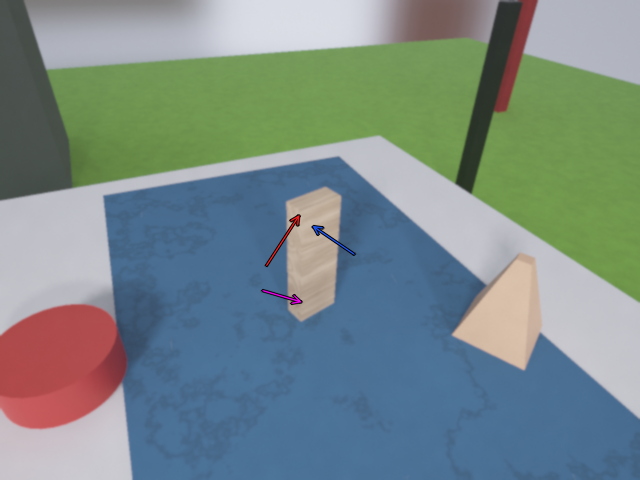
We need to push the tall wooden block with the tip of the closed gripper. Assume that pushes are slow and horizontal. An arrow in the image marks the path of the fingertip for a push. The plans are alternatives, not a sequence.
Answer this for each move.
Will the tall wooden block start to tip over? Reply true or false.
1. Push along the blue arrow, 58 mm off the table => true
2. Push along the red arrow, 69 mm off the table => true
